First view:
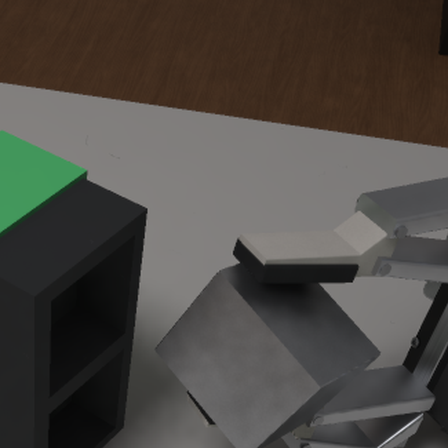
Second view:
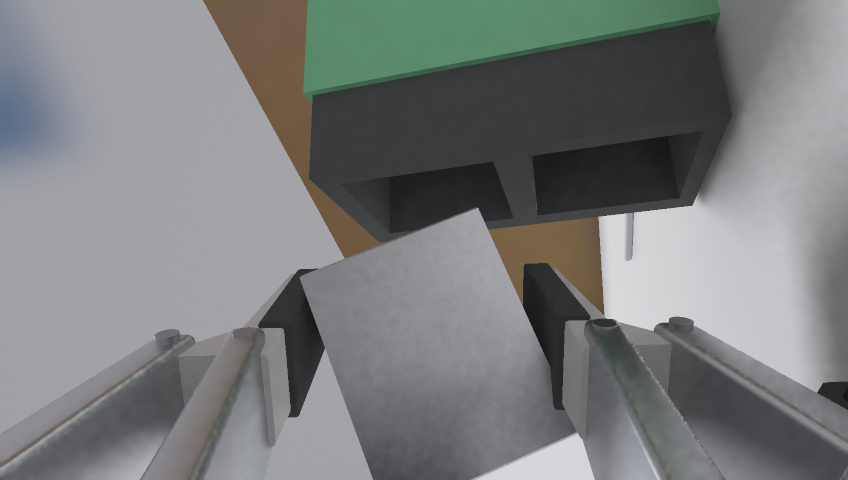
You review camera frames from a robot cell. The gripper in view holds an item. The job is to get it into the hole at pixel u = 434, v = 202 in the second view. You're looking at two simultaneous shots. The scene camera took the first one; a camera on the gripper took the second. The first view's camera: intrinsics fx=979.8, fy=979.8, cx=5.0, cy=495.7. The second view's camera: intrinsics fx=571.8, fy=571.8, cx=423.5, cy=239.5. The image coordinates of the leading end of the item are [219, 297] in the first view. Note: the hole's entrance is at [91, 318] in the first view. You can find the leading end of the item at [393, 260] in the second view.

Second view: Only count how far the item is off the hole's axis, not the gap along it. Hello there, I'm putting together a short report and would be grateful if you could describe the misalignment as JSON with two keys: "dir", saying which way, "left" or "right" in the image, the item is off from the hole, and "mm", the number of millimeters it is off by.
{"dir": "left", "mm": 13.2}
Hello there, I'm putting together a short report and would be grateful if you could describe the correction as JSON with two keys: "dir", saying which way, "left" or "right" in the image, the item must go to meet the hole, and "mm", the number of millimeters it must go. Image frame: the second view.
{"dir": "right", "mm": 13.2}
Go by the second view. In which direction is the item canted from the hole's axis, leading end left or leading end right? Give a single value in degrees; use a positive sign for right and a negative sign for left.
-21
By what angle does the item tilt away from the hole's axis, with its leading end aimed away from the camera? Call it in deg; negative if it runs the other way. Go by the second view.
-5
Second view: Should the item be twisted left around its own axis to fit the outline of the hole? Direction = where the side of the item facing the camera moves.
Yes
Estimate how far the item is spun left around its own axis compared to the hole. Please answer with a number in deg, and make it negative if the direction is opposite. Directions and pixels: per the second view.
-15
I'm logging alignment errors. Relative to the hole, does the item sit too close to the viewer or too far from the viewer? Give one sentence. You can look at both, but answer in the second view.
It sits too close to the viewer.
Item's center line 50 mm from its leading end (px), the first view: [301, 393]
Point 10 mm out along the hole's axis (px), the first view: [111, 329]
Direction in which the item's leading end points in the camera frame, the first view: [-0.58, -0.78, 0.22]
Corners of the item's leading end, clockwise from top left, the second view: [301, 275], [475, 207], [461, 248], [329, 301]
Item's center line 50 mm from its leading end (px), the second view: [464, 436]
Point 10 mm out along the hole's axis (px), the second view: [435, 228]
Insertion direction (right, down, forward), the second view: [-0.03, -0.94, 0.33]
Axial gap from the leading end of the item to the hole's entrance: 32.7 mm
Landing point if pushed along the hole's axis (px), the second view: [392, 154]
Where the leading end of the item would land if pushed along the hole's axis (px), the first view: [151, 263]
